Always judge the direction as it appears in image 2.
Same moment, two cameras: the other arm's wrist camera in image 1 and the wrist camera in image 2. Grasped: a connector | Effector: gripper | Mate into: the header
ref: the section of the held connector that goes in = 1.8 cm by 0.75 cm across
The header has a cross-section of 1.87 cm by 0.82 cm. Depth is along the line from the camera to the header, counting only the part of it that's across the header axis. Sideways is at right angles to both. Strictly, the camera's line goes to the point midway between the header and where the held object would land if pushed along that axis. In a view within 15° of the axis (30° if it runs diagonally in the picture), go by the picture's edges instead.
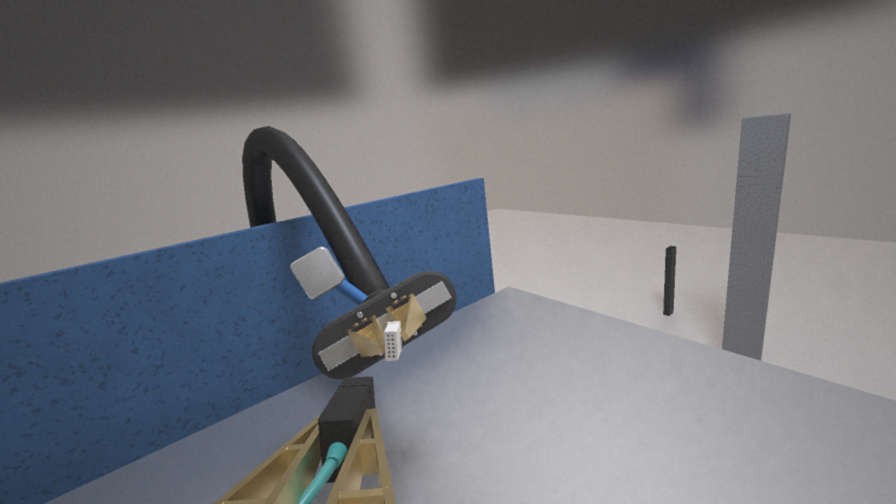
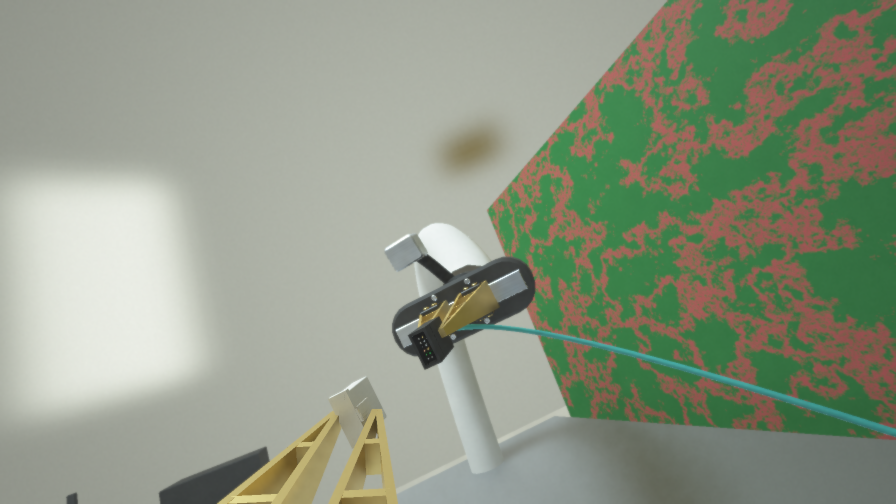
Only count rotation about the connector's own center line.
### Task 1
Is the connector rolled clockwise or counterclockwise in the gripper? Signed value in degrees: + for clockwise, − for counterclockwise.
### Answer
-26.3
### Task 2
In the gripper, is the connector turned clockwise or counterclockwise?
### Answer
Counterclockwise
